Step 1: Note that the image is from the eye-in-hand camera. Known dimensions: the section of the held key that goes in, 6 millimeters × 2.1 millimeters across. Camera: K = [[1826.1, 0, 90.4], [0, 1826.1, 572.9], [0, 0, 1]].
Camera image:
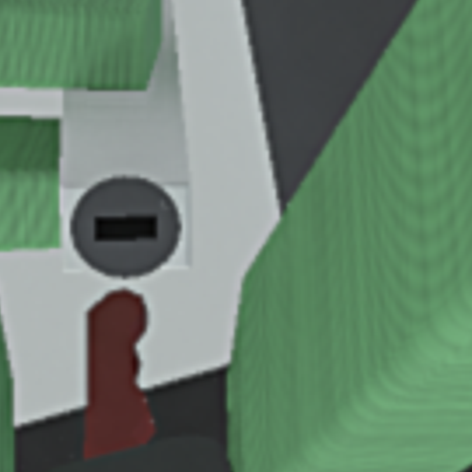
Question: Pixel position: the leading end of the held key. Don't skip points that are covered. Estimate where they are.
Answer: (118, 298)
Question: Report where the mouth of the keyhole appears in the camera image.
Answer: (125, 228)
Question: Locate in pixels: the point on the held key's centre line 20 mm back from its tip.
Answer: (120, 397)
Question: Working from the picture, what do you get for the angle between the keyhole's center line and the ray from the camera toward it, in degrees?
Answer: 24
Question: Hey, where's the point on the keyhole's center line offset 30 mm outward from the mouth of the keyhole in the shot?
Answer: (129, 361)
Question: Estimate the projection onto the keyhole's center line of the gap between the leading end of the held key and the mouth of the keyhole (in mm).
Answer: 19.2
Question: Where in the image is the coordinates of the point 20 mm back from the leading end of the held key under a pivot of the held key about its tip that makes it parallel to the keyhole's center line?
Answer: (120, 399)
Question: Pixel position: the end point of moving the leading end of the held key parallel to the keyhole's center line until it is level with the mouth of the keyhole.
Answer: (117, 218)
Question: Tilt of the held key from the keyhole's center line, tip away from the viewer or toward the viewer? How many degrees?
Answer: 1 deg away
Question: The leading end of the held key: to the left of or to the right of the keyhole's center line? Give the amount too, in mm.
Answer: 0.9 mm left
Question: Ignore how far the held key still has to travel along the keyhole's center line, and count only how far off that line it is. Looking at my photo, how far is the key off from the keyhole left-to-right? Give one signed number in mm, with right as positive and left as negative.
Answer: -0.9 mm
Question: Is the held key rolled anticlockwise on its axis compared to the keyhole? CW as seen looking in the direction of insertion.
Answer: Yes
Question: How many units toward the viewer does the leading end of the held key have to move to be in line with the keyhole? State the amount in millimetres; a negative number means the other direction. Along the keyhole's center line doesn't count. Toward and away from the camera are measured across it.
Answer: -1.2
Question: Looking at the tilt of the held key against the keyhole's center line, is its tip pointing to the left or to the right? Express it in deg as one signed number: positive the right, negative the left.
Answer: 0
